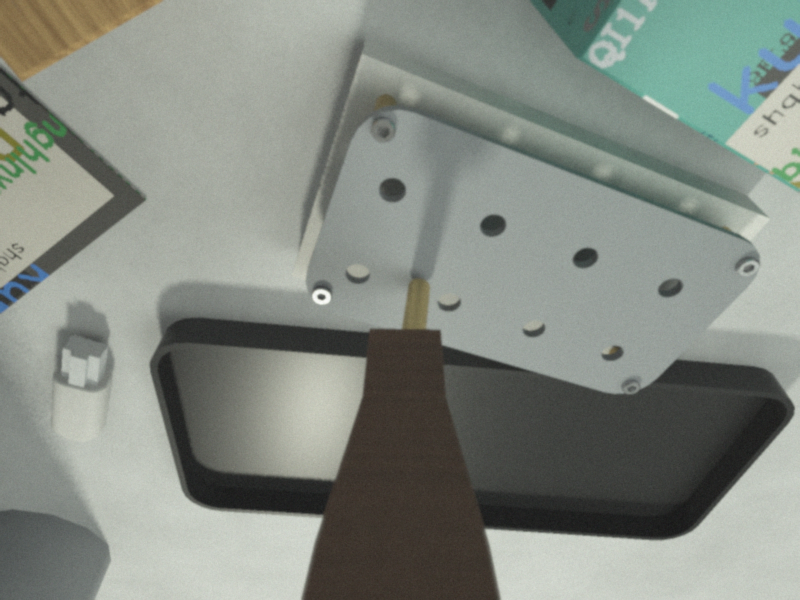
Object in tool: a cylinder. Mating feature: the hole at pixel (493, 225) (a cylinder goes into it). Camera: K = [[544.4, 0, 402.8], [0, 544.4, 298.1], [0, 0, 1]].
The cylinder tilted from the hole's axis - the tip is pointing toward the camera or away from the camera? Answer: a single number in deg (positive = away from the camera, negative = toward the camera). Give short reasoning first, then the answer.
Tip at (419,285)
10 mm back along its center line: (416,310)
If it were straight, that would be at (419,311)
The difference has a component of 1.1 px toward the camera
At about 3.21 px/mm, that's 1.1 / 3.21 = 0.3 mm
Its rear end leans asin(0.3 / 10) = 2° that way, so its tip points away from the camera
=> 2
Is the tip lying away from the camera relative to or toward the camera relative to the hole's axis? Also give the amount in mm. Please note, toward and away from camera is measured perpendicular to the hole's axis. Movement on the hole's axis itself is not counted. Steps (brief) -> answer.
Tip at (419,285), hole at (493,225)
Gap along the axis ≈ 1.3 mm
Pushed straight in, it lands at (419,282)
Its miss has a component of 47.6 px away from the camera
Scale that way ≈ 3.36 px/mm
Offset = 47.6 / 3.36 = 14.2 mm
=> Away, 14.2 mm
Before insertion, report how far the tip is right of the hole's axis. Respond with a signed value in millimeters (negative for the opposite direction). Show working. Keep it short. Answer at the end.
Tip at (419,285), hole at (493,225)
Gap along the axis ≈ 1.3 mm
Pushed straight in, it lands at (419,282)
Its miss has a component of 79.2 px left
Scale that way ≈ 4.1 px/mm
Offset = 79.2 / 4.1 = 19.3 mm
=> -19.3
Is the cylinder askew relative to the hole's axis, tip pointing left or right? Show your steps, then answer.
Tip at (419,285)
10 mm back along its center line: (416,310)
If it were straight, that would be at (419,311)
The difference has a component of 3.4 px left
At about 4.17 px/mm, that's 3.4 / 4.17 = 0.8 mm
Its rear end leans asin(0.8 / 10) = 5° that way, so its tip points right
=> Right
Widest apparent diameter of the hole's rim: 27 px
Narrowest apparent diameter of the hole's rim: 22 px
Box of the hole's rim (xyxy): [479, 214, 506, 236]
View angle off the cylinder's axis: 37 deg
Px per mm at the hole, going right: 4.3
